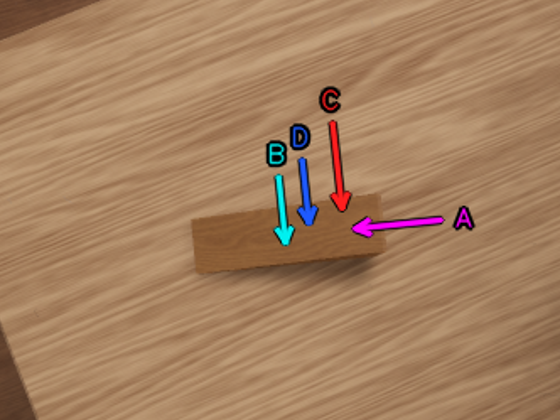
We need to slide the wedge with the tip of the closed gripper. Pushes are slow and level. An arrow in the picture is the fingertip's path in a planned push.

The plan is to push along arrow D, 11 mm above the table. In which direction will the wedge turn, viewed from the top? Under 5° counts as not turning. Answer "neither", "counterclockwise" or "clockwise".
neither
